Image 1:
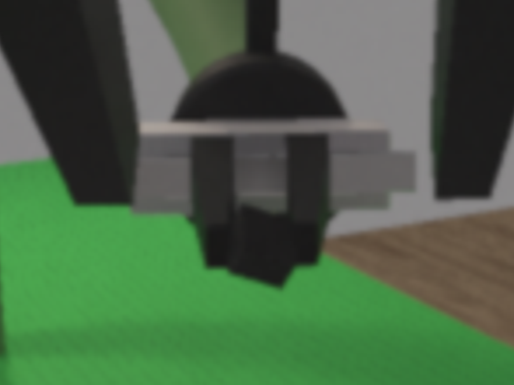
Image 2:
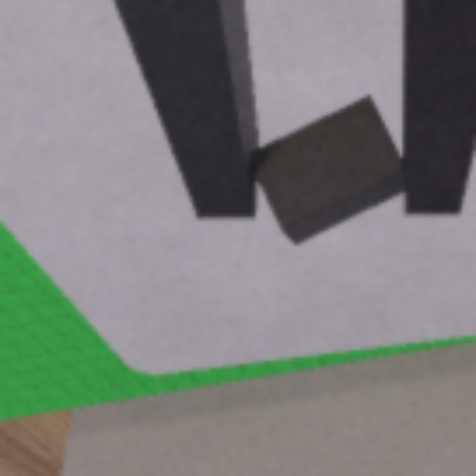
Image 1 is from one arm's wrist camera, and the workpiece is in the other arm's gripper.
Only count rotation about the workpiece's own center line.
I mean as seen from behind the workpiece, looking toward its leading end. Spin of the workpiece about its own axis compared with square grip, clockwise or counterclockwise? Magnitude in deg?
Counterclockwise, 25 deg
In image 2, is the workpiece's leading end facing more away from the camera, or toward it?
Away
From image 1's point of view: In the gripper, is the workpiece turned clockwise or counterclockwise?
Clockwise
